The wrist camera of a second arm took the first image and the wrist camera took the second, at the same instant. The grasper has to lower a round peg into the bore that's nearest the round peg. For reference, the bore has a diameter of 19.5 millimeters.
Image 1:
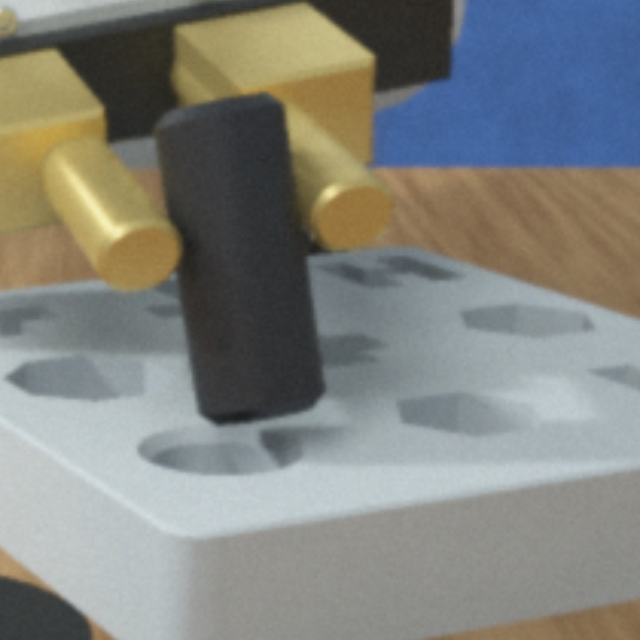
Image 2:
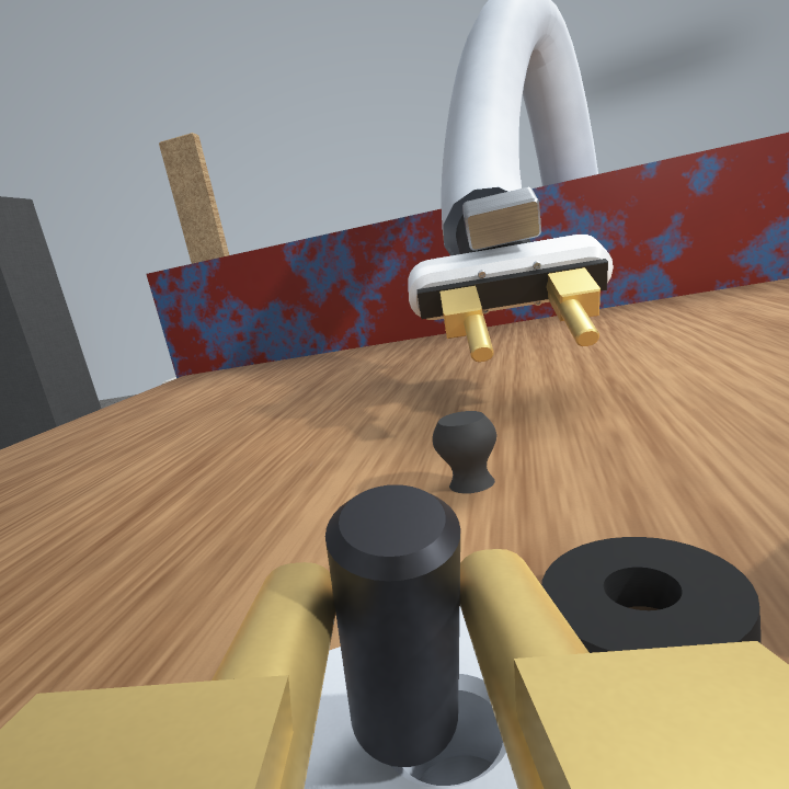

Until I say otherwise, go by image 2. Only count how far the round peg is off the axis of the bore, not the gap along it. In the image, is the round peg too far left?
Yes
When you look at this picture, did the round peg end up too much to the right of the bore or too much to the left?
left
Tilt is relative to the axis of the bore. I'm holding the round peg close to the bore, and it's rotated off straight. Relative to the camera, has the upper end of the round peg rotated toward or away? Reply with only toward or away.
toward
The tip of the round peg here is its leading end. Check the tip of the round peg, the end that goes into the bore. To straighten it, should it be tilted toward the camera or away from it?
Toward the camera
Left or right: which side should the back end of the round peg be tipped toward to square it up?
Left
